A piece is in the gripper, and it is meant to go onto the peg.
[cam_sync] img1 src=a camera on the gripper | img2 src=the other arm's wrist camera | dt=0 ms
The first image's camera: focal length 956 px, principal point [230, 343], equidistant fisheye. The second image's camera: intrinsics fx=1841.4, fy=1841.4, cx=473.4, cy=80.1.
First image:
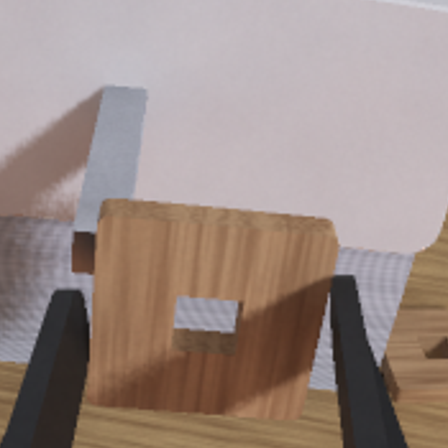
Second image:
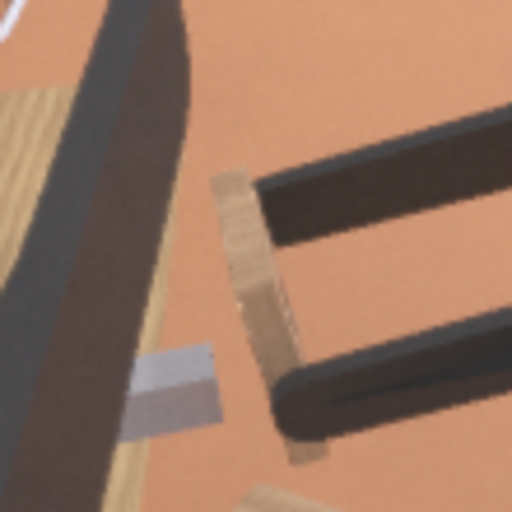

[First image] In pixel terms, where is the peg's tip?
[98, 254]

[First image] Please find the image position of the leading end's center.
[206, 304]

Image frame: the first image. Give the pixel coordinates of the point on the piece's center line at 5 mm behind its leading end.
[206, 323]

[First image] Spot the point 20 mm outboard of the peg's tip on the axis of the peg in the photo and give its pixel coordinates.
[83, 344]

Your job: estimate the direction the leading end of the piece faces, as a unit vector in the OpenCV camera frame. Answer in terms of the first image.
[-0.04, -0.59, 0.81]

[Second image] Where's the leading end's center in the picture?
[250, 319]

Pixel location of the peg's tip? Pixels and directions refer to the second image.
[217, 382]

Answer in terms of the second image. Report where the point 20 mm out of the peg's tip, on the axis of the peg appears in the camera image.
[359, 353]

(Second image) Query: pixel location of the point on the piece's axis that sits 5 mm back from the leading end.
[283, 309]

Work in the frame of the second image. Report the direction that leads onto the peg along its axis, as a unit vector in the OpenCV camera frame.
[-0.97, 0.18, -0.14]

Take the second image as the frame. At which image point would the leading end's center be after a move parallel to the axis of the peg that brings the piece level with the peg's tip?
[210, 327]

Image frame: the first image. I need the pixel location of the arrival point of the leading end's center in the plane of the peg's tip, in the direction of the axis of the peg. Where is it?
[206, 278]

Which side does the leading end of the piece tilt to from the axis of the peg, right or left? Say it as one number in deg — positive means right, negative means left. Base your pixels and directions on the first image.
-1

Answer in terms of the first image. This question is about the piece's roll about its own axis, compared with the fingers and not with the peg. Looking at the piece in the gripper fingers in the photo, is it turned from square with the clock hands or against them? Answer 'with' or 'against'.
with

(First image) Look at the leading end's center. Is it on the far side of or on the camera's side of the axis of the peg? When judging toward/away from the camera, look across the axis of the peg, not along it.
Far side

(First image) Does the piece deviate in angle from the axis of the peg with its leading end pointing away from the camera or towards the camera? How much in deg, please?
7 deg away

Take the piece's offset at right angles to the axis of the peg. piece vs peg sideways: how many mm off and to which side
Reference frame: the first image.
16.6 mm, right

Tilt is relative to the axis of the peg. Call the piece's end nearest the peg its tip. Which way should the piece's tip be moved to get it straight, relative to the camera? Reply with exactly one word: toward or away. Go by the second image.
toward

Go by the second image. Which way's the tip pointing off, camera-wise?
Away from the camera.

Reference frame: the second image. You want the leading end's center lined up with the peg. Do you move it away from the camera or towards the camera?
Towards

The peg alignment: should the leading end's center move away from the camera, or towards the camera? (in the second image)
Towards
